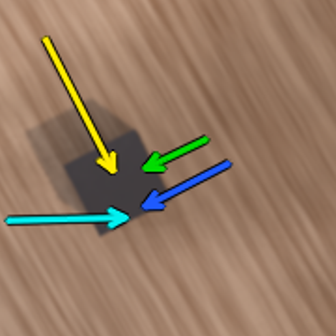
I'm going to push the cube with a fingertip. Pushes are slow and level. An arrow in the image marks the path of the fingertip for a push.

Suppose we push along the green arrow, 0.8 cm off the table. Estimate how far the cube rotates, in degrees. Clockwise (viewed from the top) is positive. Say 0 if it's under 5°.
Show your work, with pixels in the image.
The push goes from [205, 139] to [146, 168].
In the image, it goes mostly left.
The center of mass is at [119, 181].
The push's line passes through the center of mass.
Pushing left, through the center of mass, slides it with almost no turn.
Answer: 0
